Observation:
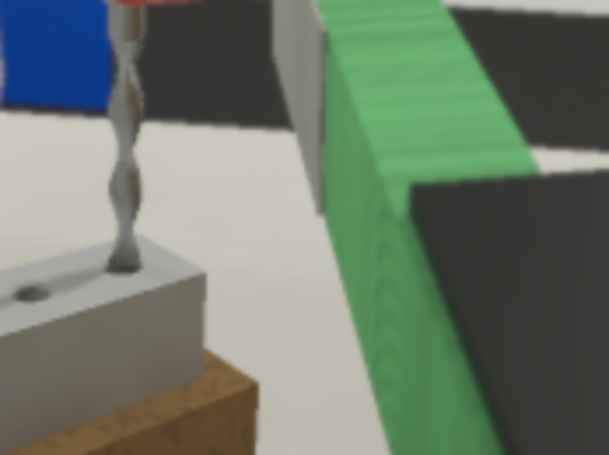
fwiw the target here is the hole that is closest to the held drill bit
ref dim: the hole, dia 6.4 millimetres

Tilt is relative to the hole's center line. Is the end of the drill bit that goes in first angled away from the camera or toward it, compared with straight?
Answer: away
